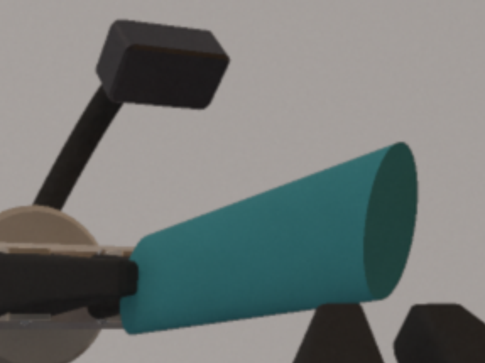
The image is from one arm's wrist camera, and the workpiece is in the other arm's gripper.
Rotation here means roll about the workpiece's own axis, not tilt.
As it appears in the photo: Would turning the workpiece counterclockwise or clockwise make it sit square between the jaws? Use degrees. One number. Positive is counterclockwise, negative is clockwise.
+15

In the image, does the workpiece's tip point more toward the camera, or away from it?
toward
